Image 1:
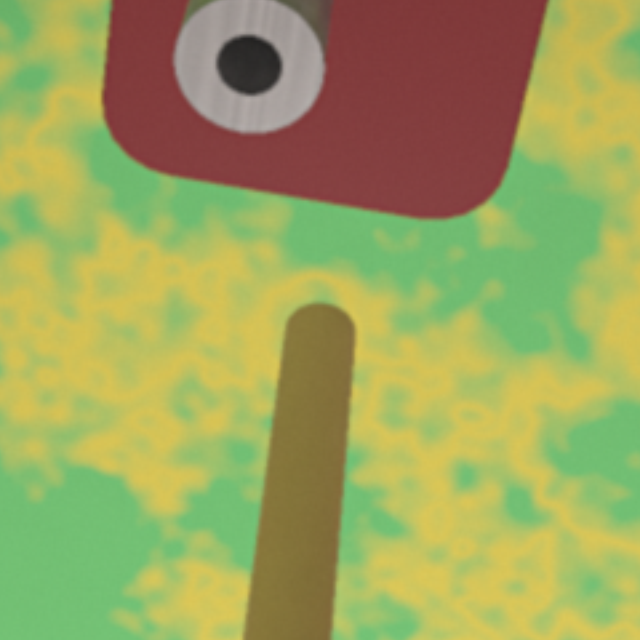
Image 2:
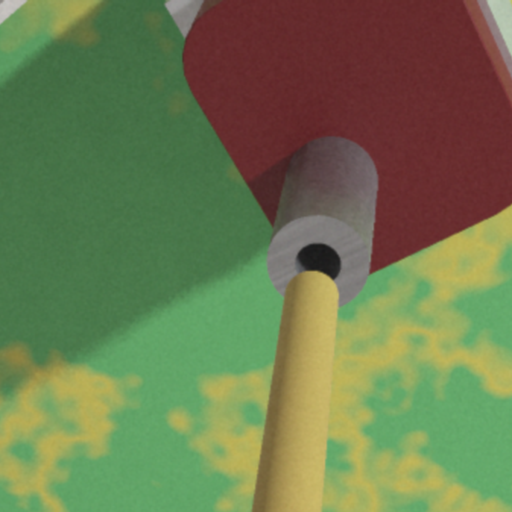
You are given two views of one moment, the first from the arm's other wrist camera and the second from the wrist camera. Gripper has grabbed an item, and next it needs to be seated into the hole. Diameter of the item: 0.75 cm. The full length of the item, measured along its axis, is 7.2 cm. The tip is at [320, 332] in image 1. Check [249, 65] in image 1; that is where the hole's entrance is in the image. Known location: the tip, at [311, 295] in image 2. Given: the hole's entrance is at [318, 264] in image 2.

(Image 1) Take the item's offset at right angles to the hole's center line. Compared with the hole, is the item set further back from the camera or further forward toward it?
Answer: Further back
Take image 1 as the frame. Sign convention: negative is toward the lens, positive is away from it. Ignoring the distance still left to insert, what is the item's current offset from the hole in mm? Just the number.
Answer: 10
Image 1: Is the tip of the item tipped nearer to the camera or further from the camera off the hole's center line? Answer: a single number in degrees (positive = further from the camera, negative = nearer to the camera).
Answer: -2
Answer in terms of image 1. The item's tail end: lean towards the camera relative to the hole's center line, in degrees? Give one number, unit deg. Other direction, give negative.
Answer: -2
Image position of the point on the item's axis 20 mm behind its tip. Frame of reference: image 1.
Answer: [307, 449]
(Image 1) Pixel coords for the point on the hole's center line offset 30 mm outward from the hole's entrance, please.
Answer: [224, 184]
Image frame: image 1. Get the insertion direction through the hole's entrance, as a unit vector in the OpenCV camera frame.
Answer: [0.00, -0.56, 0.83]
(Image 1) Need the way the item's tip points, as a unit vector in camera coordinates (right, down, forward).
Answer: [0.00, -0.58, 0.81]
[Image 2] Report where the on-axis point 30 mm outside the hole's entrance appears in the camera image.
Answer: [303, 352]
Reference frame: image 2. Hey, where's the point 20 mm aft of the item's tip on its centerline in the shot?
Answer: [303, 368]
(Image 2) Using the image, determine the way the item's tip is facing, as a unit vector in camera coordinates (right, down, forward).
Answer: [0.07, -0.63, 0.77]
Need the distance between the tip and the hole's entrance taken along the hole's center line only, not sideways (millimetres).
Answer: 41
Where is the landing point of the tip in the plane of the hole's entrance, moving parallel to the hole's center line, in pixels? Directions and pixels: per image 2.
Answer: [331, 177]
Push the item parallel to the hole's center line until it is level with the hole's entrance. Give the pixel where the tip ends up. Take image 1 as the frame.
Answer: [339, 152]
